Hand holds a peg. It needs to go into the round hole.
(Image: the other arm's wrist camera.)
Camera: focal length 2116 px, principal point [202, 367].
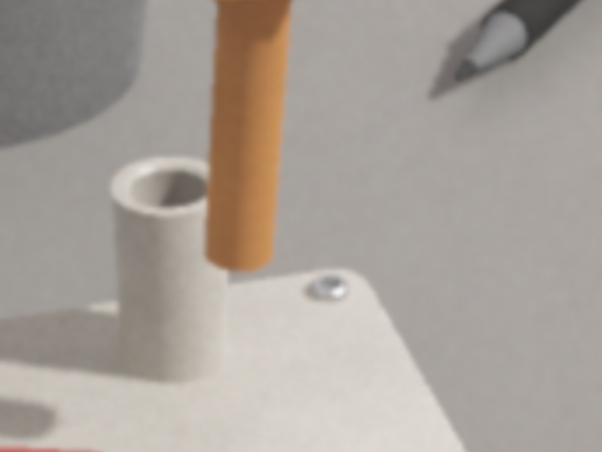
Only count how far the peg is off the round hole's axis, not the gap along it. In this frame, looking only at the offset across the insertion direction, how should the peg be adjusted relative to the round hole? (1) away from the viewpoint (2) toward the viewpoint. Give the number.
1
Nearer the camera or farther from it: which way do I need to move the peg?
Farther from it.
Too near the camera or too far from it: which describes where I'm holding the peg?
Too near the camera.
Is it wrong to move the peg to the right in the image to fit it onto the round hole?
Yes
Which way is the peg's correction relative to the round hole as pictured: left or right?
Left
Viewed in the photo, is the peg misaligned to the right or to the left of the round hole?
Right
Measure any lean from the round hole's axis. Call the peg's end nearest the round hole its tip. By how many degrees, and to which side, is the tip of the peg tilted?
3.6° to the left
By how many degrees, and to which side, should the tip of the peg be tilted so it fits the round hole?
3.6° to the right
